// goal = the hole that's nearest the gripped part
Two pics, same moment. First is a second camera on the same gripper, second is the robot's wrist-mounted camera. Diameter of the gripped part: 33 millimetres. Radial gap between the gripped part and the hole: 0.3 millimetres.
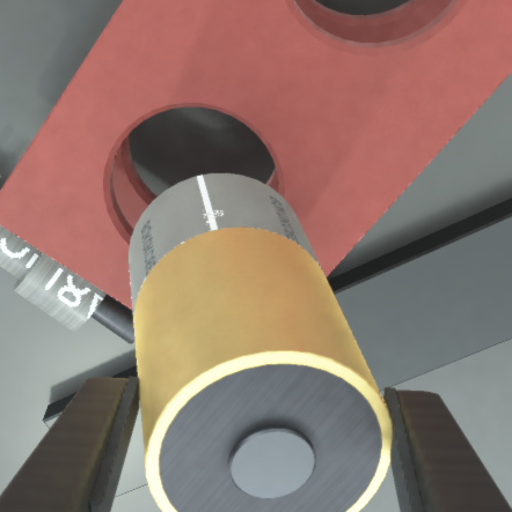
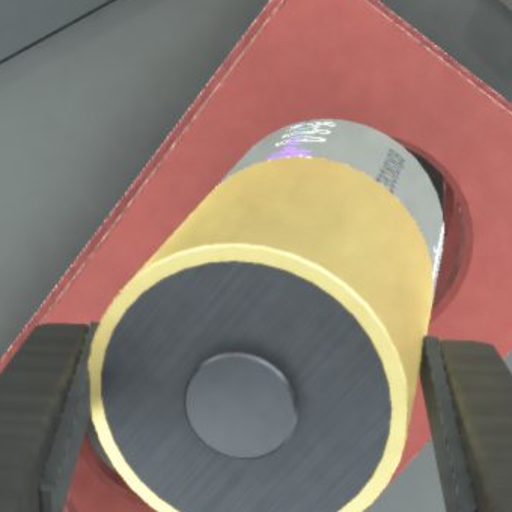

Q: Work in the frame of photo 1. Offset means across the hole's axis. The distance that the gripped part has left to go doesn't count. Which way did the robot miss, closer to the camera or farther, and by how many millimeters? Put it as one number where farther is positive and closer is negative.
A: +5.6 mm
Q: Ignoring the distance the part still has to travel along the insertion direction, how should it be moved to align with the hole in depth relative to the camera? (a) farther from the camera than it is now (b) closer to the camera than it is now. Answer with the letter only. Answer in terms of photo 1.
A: b
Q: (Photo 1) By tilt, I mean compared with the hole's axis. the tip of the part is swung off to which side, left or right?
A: left
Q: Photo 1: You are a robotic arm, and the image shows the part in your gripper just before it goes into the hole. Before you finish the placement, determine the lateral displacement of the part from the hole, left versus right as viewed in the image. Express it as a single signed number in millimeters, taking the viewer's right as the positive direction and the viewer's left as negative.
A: +6.6 mm
